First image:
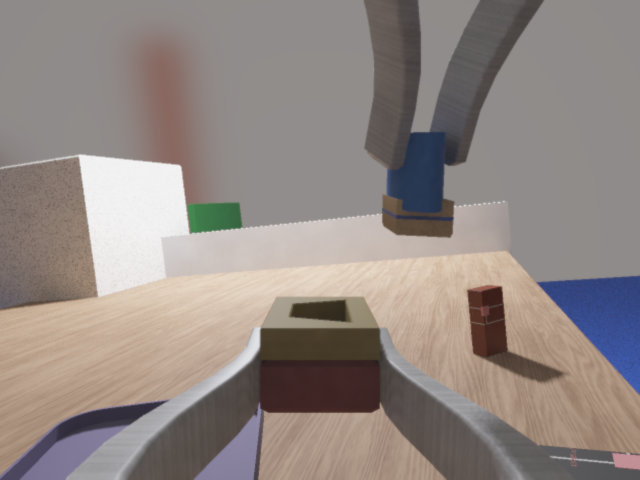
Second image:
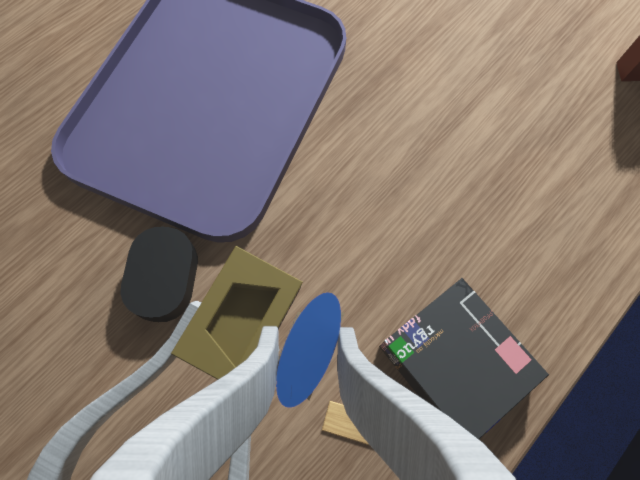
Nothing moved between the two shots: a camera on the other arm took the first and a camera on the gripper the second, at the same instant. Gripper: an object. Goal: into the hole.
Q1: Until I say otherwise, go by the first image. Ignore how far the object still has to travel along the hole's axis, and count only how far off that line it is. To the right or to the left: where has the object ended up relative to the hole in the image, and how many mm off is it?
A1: To the right, 28.8 mm
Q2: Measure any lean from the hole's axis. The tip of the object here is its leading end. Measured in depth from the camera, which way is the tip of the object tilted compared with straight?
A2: Away from the camera
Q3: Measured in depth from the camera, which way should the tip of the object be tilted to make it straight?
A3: Toward the camera
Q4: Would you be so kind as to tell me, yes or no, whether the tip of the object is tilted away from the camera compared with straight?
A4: Yes
